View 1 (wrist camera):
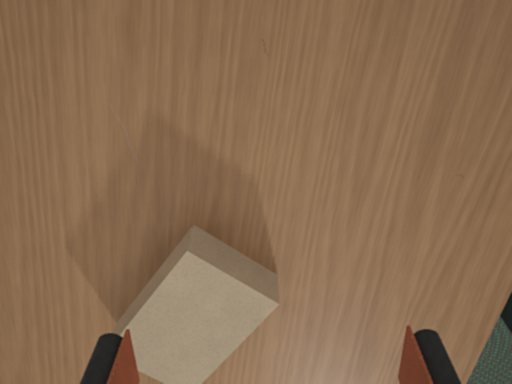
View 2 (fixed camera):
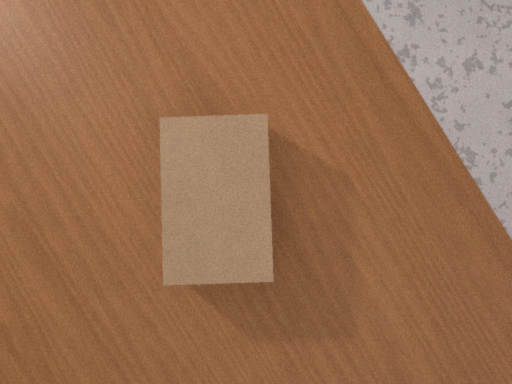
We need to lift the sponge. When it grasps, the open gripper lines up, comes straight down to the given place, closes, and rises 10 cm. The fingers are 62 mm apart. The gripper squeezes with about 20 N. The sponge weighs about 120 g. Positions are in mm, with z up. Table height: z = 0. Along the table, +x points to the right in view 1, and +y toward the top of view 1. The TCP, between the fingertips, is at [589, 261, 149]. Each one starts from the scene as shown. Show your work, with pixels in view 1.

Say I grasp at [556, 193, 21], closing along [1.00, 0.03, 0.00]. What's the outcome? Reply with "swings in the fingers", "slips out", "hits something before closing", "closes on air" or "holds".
Open fingertips: [145, 262] and [259, 261]
Their height above the table: 21 mm
Way in: clear.
The fingers overlap it by 5 mm from their tips.
They meet a corner or a slope.
That's too steep for friction to hold.
Answer: slips out

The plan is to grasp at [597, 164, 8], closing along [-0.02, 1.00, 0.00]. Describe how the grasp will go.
Open fingertips: [275, 247] and [275, 328]
Their height above the table: 8 mm
Way in: clear.
The fingers overlap it by 18 mm from their tips.
They only catch its edge, so the first finger pushes it aside.
Answer: A finger catches its edge, and pushes it aside.
